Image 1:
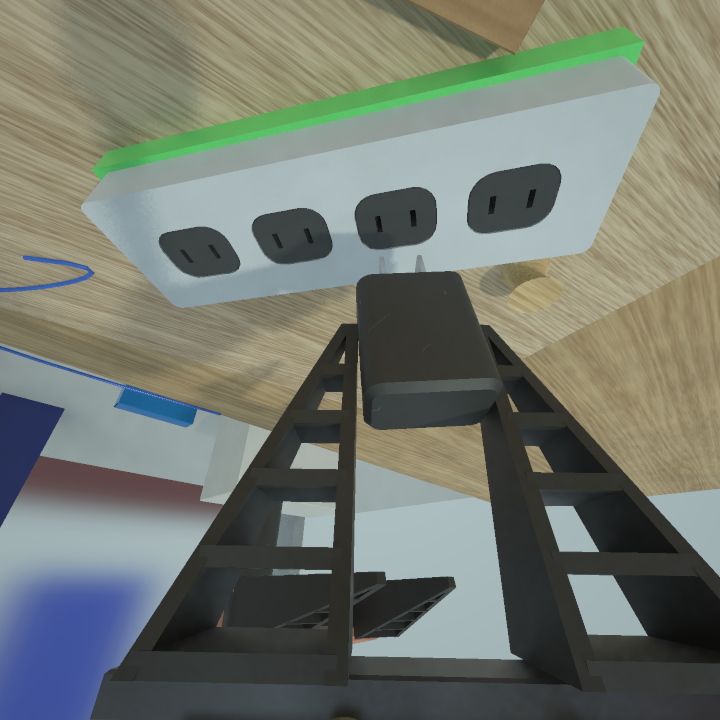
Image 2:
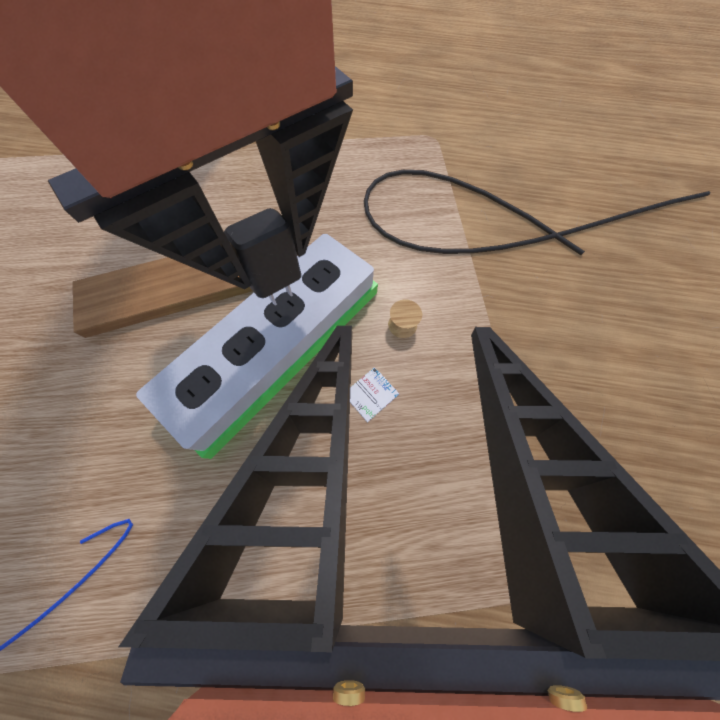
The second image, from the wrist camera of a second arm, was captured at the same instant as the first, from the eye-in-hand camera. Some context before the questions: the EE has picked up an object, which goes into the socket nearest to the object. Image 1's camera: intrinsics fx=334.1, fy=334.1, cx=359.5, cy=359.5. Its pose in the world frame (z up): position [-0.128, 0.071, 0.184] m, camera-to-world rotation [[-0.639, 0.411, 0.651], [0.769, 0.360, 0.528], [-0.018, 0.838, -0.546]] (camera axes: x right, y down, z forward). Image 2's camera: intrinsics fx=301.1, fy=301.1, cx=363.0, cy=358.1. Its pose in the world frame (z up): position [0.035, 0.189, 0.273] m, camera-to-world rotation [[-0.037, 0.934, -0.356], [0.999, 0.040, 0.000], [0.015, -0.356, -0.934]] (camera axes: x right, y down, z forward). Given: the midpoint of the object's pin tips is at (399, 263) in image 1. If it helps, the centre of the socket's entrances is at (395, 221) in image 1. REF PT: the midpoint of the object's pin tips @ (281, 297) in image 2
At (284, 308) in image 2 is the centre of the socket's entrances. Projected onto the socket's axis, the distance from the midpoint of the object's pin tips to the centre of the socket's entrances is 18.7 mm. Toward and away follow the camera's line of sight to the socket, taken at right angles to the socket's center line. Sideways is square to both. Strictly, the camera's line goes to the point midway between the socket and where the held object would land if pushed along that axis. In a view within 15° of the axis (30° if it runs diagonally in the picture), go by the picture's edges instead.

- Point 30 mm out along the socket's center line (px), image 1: (399, 279)
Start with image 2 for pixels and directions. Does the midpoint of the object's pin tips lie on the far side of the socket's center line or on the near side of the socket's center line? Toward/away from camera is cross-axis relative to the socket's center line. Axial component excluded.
Near side
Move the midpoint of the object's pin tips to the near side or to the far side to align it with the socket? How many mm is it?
Far side, 3.1 mm
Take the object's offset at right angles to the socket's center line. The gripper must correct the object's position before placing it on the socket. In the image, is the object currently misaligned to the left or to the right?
To the right
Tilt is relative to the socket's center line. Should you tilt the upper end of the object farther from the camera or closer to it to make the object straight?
closer
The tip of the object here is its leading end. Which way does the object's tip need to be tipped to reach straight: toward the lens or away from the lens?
Away from the lens, by 6°.
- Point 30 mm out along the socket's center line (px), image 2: (273, 285)
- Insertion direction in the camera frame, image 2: [-0.01, 0.36, 0.93]
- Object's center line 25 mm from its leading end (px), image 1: (410, 313)
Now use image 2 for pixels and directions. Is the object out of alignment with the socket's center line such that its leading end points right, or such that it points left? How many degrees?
Left, 3°
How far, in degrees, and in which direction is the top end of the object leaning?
3° to the right
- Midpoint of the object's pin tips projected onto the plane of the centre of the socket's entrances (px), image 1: (397, 229)
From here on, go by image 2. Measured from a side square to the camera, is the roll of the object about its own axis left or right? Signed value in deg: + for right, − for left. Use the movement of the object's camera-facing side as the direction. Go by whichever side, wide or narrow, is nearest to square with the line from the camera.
16
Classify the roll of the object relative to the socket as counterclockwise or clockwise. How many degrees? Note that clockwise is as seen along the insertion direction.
Clockwise, 11°
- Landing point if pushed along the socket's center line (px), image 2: (287, 311)
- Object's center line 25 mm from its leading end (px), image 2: (272, 271)
